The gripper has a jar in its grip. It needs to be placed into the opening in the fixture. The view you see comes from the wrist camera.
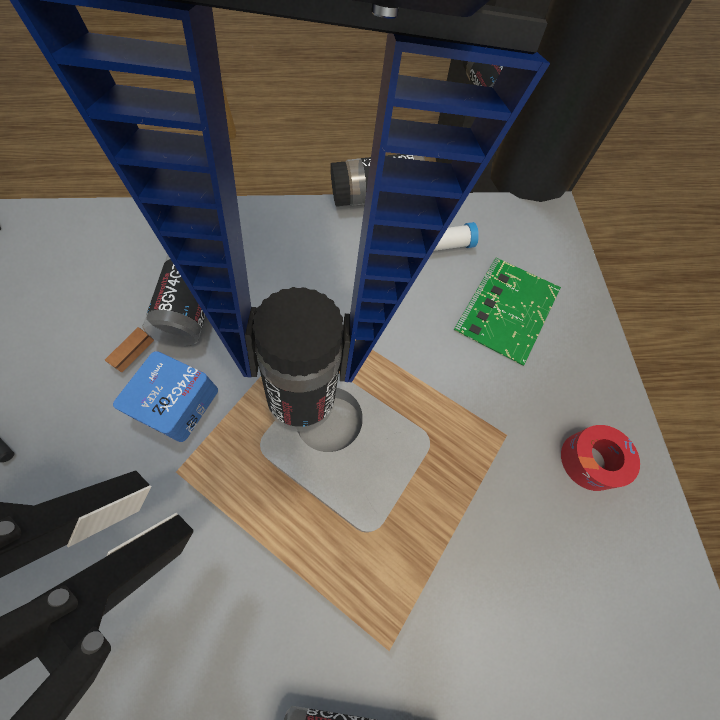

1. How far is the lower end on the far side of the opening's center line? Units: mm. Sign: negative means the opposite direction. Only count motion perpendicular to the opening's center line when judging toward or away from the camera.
13

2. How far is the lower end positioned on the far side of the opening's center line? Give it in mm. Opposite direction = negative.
13

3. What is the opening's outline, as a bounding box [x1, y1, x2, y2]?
[295, 387, 362, 452]

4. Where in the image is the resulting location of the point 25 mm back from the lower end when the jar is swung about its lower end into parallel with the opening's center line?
(295, 385)

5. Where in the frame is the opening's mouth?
(329, 418)

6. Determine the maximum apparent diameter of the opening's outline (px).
67

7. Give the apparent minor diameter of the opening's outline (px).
64

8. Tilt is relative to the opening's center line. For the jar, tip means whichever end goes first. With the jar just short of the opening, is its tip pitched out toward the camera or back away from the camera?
Out toward the camera

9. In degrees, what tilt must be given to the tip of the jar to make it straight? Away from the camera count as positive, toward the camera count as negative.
+2°

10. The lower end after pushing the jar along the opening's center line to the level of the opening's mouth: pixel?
(302, 403)

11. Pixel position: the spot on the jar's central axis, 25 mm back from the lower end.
(300, 382)

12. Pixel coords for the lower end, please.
(301, 401)

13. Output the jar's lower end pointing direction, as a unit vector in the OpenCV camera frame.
[-0.12, 0.48, 0.87]

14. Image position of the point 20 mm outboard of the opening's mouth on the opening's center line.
(327, 407)
